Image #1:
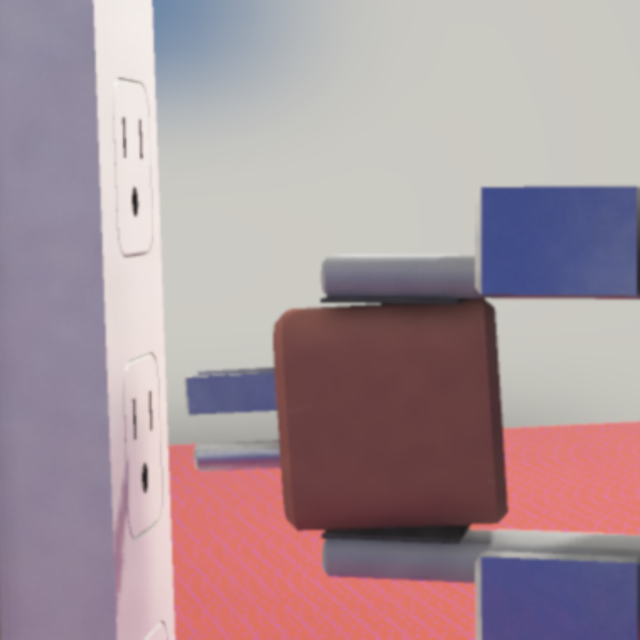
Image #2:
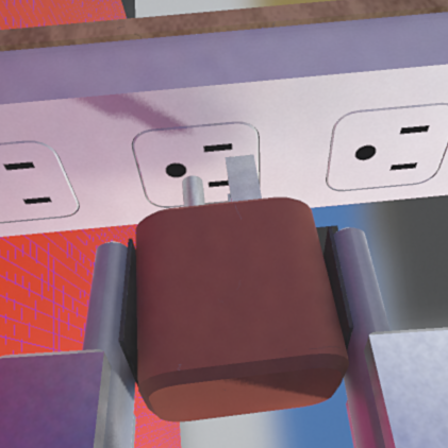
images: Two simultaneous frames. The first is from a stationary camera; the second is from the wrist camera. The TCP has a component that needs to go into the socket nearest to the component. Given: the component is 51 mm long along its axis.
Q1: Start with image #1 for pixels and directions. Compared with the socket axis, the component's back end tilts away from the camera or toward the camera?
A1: Away

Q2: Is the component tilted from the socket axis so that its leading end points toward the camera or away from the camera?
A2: Toward

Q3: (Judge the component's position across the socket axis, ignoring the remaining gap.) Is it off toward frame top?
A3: Yes

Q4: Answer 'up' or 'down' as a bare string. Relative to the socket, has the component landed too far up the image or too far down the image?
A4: up

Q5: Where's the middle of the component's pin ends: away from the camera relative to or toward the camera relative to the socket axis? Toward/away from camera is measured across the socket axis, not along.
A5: Toward
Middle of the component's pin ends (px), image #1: [193, 422]
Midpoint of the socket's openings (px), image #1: [143, 444]
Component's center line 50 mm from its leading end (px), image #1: [494, 408]
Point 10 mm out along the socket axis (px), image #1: [200, 443]
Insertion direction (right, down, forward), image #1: [-0.97, 0.03, 0.24]
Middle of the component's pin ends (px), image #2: [217, 178]
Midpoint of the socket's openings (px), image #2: [199, 168]
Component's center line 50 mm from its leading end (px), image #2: [245, 391]
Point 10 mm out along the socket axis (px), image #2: [201, 198]
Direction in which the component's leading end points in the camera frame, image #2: [-0.12, -0.83, 0.55]
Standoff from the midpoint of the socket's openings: 10 mm
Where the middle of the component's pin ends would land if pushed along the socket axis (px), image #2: [215, 147]
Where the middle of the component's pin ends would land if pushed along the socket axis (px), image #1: [134, 423]
